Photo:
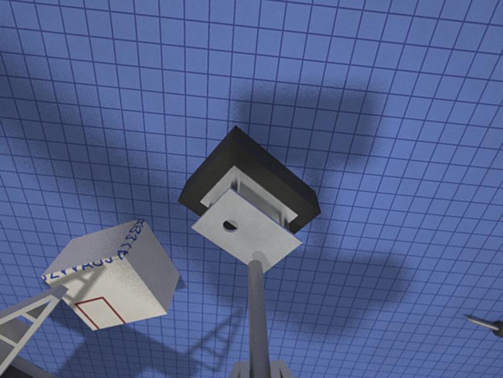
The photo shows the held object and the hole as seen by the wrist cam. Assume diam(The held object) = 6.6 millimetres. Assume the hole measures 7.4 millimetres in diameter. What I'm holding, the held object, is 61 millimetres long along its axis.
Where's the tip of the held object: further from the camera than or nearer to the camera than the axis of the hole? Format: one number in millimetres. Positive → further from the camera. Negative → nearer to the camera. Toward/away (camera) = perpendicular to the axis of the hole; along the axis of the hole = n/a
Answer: 12.6
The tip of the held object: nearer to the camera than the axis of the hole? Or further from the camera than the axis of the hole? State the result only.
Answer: further
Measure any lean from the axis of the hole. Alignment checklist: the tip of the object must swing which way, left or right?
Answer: right
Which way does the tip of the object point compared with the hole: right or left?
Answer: Left
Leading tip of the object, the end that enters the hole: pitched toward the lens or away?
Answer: Away
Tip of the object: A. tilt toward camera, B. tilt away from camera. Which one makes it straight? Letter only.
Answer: A
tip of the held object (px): (255, 265)
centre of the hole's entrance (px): (230, 226)
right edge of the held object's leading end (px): (262, 265)
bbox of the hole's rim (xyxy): [222, 219, 238, 232]
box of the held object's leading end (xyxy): [248, 259, 262, 270]
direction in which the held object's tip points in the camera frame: [-0.02, -0.48, 0.88]
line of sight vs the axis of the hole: 38°
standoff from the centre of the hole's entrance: 10.7 mm
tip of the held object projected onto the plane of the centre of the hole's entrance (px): (255, 249)
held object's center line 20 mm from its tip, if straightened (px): (253, 301)
